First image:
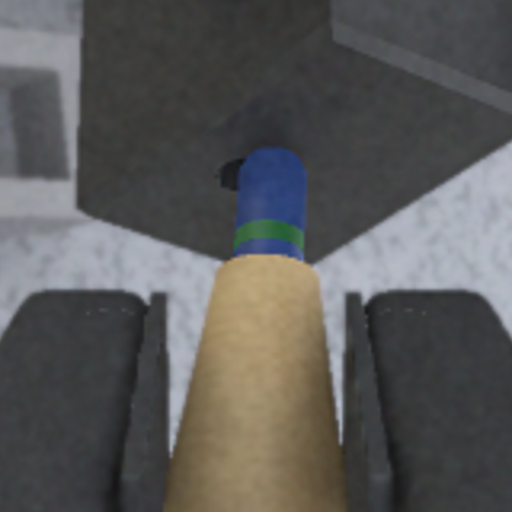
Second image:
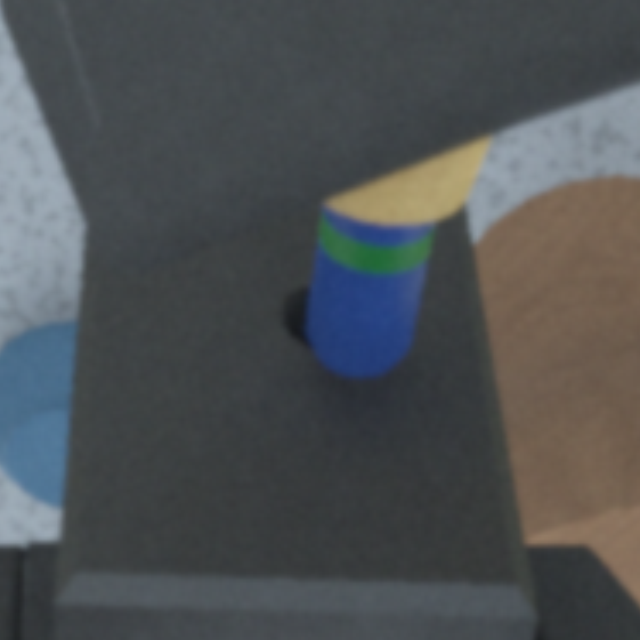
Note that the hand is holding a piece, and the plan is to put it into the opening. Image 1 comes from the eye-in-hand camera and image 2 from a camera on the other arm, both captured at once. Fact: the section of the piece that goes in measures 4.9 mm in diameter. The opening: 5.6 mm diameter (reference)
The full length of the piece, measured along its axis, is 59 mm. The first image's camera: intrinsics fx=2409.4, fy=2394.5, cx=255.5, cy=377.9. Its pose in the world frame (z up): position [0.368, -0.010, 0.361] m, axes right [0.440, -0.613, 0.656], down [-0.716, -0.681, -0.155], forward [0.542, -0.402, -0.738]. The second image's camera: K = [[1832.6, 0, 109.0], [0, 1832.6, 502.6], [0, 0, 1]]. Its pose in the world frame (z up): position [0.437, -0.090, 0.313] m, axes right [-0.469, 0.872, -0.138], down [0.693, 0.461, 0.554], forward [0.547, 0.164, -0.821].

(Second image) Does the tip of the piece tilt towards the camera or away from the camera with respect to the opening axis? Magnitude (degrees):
towards, 2°
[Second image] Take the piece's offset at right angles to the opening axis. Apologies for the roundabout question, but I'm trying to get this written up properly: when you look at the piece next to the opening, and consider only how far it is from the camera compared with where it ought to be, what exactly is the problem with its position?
It's too close to the camera
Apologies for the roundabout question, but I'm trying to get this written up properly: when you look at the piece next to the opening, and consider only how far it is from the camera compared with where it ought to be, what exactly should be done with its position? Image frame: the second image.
Move it farther from the camera
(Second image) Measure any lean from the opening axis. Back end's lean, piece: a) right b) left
a
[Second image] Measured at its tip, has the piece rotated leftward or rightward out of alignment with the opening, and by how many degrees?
Leftward, 2°
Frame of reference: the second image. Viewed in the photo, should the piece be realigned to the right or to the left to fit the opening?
Left
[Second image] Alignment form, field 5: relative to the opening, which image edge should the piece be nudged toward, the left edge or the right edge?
Left edge
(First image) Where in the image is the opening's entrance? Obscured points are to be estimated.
(256, 176)
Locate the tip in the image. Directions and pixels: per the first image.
(273, 160)
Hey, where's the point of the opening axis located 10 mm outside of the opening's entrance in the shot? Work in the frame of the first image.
(256, 299)
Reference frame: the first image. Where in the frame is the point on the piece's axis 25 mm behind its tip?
(256, 482)
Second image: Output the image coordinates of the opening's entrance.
(339, 316)
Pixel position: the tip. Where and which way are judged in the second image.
(355, 351)
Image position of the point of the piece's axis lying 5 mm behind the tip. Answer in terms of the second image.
(370, 263)
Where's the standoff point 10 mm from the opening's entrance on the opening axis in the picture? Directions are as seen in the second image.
(359, 137)
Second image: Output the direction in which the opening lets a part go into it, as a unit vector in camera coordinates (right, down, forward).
[0.00, 0.72, 0.70]
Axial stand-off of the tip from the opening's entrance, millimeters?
0.2 mm
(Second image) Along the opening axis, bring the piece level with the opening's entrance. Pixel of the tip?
(355, 356)
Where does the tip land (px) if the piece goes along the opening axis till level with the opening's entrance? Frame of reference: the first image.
(273, 157)
